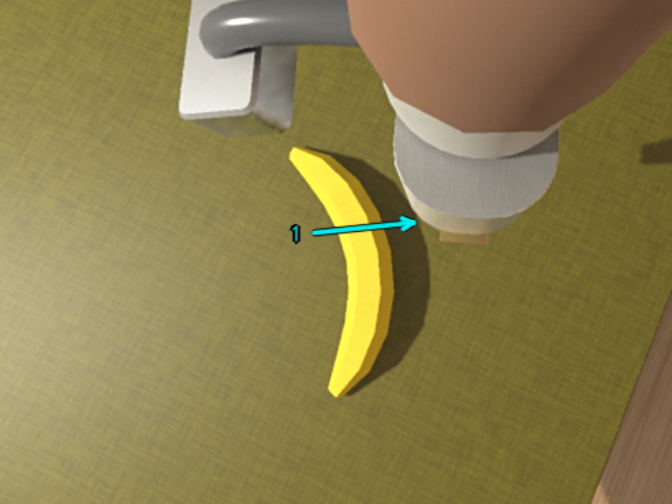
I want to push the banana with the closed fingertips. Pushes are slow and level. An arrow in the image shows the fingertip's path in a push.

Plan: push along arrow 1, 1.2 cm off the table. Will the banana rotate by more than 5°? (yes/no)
yes

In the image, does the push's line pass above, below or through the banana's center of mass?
Above it

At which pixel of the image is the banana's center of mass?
[355, 258]
